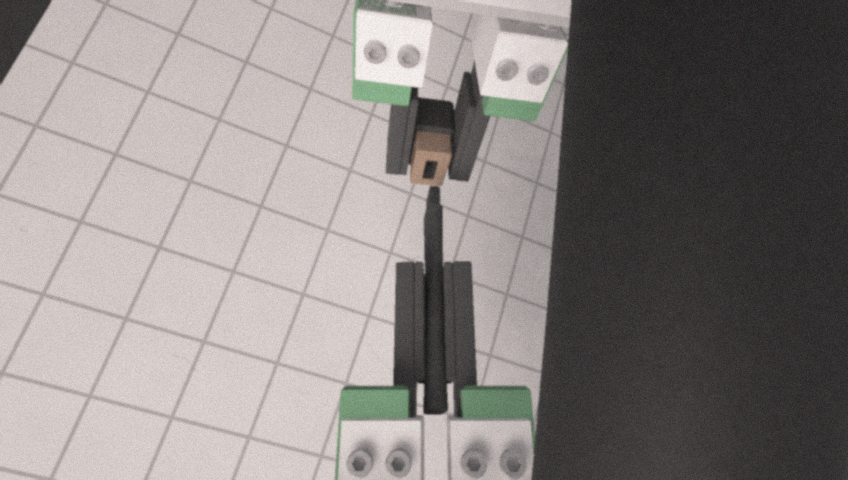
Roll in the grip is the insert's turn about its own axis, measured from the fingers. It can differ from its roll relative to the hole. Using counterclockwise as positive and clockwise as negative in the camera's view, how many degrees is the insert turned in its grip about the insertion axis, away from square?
-9°
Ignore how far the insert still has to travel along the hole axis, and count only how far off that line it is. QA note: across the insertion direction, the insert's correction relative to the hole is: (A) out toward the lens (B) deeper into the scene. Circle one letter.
B
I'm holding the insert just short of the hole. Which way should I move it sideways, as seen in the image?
Left.
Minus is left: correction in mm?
-0.9 mm
